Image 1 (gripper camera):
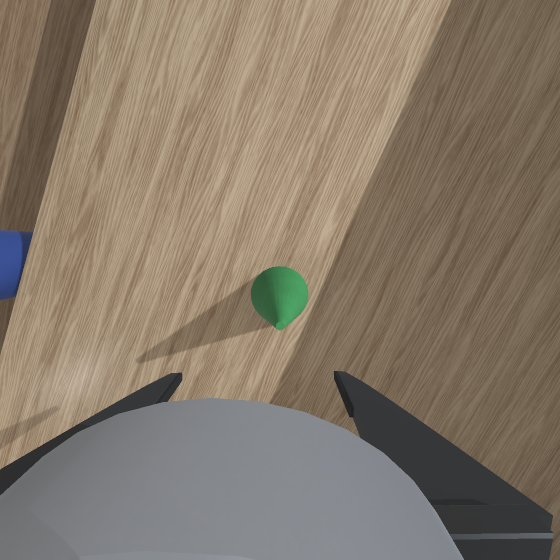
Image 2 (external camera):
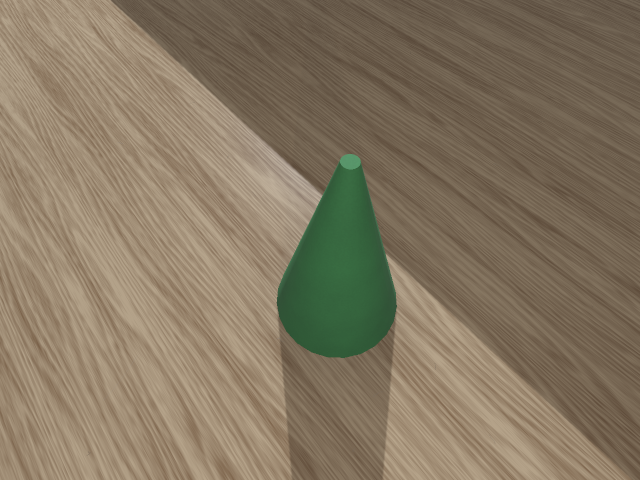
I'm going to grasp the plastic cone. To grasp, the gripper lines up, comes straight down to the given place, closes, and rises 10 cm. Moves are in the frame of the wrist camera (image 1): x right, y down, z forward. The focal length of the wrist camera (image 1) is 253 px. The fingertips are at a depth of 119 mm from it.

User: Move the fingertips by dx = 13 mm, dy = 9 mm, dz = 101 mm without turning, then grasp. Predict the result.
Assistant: The fingers miss it, and close on air.

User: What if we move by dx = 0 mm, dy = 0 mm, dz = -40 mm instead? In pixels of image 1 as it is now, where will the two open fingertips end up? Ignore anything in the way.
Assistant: (132, 425) and (361, 422)

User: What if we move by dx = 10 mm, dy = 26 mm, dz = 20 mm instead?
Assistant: (214, 409) and (343, 408)

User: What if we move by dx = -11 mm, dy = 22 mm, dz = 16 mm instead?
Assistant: (172, 406) and (305, 404)

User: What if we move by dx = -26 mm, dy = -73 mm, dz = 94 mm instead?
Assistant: (194, 247) and (278, 246)
